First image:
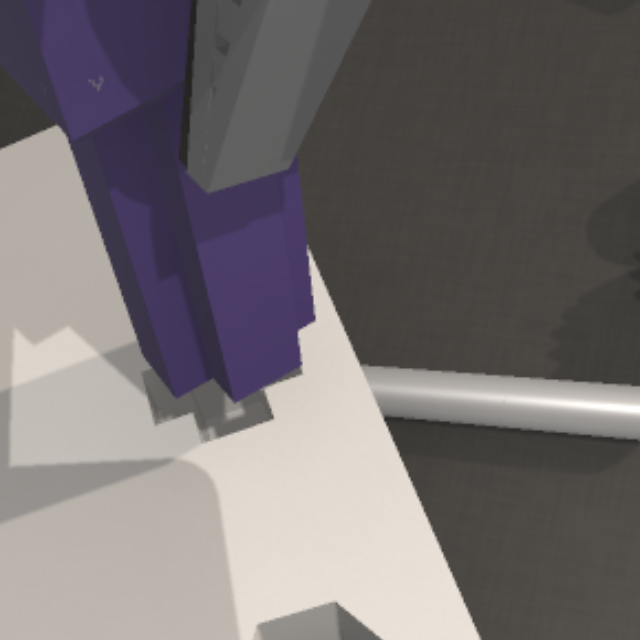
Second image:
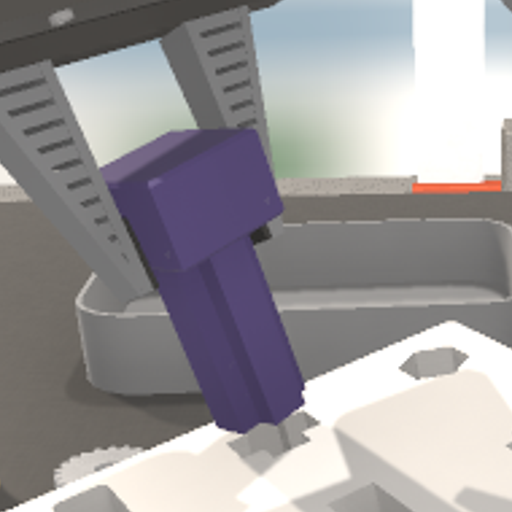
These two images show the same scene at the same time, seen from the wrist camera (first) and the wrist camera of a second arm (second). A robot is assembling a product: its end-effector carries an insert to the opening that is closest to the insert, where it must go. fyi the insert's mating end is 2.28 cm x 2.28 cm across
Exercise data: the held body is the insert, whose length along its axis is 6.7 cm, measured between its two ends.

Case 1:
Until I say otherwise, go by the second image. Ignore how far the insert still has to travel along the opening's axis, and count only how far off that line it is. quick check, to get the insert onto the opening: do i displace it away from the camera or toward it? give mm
toward the camera, 3 mm

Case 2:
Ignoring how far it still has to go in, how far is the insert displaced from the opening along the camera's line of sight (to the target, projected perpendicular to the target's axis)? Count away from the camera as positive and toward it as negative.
+3 mm

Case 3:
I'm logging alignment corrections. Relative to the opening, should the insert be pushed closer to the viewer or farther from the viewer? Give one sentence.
It should be pushed closer to the viewer.

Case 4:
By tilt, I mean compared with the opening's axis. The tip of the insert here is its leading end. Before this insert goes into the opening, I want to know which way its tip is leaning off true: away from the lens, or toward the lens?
Toward the lens

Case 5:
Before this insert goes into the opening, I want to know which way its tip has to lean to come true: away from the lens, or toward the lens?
Away from the lens

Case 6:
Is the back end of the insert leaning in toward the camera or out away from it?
away

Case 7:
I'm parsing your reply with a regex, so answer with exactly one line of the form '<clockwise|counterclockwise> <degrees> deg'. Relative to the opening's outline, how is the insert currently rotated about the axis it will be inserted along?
counterclockwise 17 deg

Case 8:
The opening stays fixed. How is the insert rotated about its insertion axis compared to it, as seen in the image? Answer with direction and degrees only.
counterclockwise 17 degrees

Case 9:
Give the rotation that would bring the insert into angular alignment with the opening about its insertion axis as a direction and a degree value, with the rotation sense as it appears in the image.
clockwise 17 deg

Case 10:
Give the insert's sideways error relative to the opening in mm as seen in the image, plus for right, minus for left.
-1 mm

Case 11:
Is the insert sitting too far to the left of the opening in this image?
Yes

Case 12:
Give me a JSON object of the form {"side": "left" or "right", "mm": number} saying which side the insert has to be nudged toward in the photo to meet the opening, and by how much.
{"side": "right", "mm": 1}

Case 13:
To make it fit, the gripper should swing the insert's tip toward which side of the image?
Left
